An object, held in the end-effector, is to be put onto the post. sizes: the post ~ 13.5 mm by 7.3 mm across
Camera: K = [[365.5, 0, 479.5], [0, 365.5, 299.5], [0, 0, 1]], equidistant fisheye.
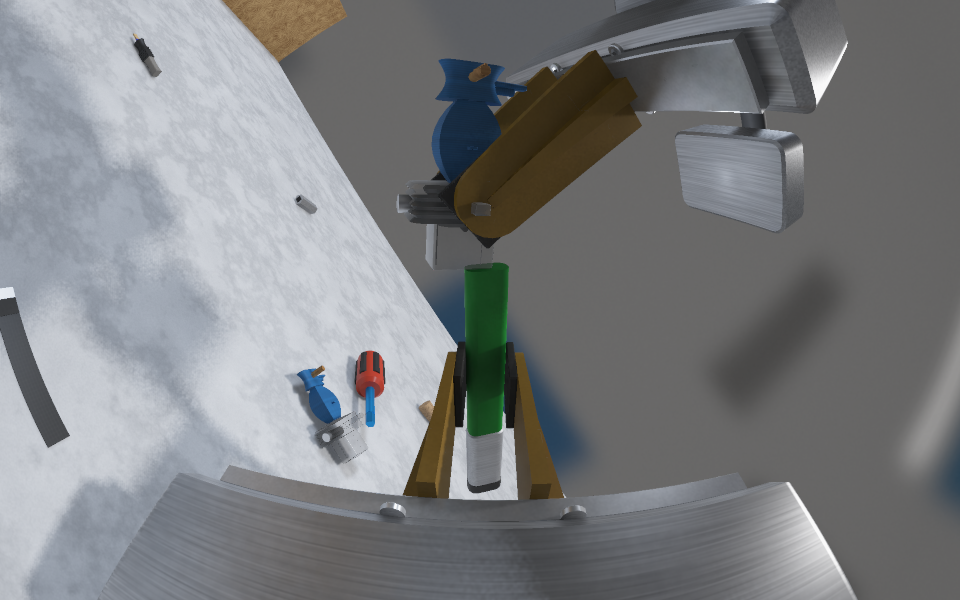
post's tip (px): [486, 267]
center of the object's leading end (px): [458, 263]
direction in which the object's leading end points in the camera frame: [-0.08, 0.92, 0.38]
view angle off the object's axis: 73°
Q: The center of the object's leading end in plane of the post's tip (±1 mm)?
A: yes
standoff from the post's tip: 0.8 mm
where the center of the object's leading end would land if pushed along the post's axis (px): [458, 266]
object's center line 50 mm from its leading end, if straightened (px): [456, 95]
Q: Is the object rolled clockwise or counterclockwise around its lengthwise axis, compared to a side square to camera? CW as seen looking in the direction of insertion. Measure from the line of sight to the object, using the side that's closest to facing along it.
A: counterclockwise
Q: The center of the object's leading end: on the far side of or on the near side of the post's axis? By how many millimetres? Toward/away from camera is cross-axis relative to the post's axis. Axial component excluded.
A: far side, 0.7 mm
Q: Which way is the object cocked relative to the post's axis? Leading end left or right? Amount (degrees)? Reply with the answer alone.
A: left, 4°
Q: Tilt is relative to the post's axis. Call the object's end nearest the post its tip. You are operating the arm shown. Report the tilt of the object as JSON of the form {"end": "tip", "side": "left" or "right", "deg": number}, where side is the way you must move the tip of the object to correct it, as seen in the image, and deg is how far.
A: {"end": "tip", "side": "right", "deg": 4}
